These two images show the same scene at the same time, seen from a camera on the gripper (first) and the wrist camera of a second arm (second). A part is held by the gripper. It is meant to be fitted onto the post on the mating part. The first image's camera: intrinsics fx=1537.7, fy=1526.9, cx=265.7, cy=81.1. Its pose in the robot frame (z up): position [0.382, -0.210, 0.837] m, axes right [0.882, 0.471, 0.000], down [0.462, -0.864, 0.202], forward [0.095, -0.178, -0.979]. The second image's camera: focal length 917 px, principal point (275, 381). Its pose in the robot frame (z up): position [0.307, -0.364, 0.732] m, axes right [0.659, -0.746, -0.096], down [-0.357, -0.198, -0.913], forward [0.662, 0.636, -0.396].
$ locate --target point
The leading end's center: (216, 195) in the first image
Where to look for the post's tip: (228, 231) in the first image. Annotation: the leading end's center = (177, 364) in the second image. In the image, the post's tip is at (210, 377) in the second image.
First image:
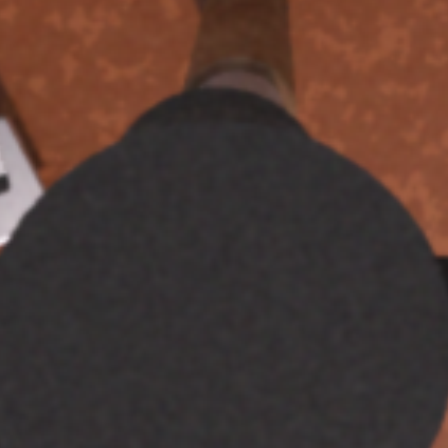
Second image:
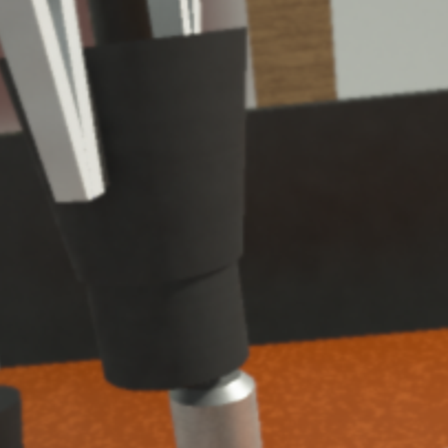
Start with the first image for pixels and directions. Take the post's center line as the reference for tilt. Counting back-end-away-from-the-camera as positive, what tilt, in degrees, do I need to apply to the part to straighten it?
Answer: 2 degrees
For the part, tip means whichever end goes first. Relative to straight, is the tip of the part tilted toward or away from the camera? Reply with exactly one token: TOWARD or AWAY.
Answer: AWAY
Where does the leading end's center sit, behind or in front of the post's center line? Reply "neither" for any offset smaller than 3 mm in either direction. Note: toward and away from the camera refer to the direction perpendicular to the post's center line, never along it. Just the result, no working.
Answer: in front
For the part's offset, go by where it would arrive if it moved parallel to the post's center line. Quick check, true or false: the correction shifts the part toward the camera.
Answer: False
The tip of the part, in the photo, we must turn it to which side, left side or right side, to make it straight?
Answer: right
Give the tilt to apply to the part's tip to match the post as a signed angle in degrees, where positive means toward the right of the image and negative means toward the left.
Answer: +2°
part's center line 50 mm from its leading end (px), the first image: (217, 353)
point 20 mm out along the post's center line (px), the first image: (223, 291)
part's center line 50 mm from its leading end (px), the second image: (123, 45)
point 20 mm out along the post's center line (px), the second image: (194, 261)
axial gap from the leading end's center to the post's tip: 2.8 mm
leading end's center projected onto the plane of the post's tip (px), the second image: (179, 379)
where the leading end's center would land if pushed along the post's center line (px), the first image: (217, 188)
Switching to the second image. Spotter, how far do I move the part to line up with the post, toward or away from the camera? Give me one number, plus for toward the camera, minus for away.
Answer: +0.7 mm
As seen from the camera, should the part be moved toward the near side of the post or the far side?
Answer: near
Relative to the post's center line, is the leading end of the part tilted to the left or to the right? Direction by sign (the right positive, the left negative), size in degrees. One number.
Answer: 1
